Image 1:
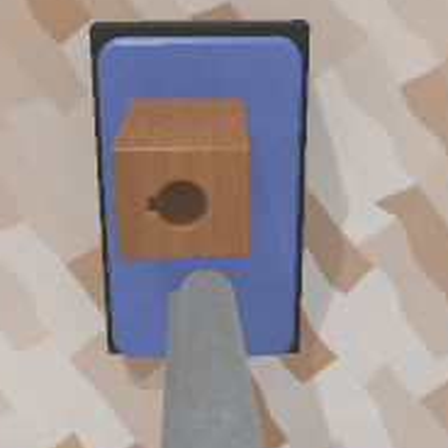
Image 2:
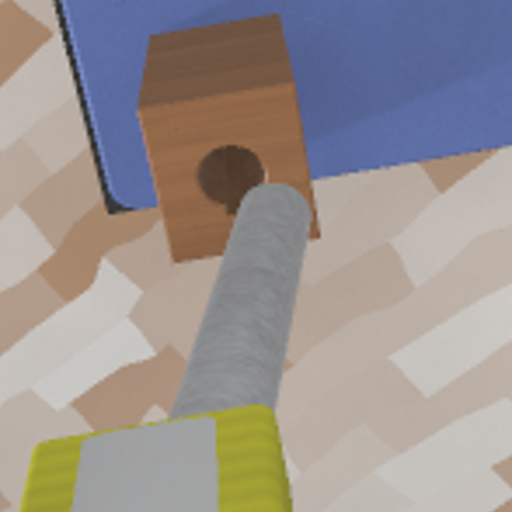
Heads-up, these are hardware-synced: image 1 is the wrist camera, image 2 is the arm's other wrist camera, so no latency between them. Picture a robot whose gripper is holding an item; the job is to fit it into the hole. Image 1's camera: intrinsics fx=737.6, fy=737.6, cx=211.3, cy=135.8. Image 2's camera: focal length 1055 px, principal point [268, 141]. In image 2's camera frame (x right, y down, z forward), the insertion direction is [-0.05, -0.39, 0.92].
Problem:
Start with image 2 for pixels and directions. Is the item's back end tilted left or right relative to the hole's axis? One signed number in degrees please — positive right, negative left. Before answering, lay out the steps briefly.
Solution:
Leading end at [275, 214]
30 mm back along its center line: [237, 359]
If it were straight, that would be at [295, 363]
The difference has a component of 56.9 px left
At about 11.13 px/mm, that's 56.9 / 11.13 = 5.1 mm
Its back end leans asin(5.1 / 30) = 10° that way, so its leading end points right
Answer: -10

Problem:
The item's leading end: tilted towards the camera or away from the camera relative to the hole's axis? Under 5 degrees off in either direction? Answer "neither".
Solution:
neither

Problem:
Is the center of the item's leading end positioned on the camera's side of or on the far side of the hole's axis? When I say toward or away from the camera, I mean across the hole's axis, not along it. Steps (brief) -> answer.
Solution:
Image 2: leading end at [275, 214], hole at [231, 177]
Image 1: leading end at [206, 295], hole at [181, 205]
Let g be the gap along the axis, d the offset away from image 2's camera, and s the offset to the right in image 2
s ≈ 5.1 mm
In image 2 it looks 4.5 mm out along the axis: 0.42 g + 0.91 d - 0.04 s = 4.5
In image 1 it looks 5.1 mm across the axis (right is positive): -1.0 d + 0.02 s = 5.1
Solving: g = 22.0 mm, d = -5.0 mm
Answer: camera's side
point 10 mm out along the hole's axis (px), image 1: [179, 228]
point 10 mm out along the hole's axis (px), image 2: [233, 209]
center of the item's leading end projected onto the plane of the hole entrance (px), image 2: [265, 140]
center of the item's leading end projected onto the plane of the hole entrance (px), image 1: [207, 233]

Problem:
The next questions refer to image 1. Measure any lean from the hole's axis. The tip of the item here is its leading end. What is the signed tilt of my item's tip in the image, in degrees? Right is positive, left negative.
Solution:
-2°
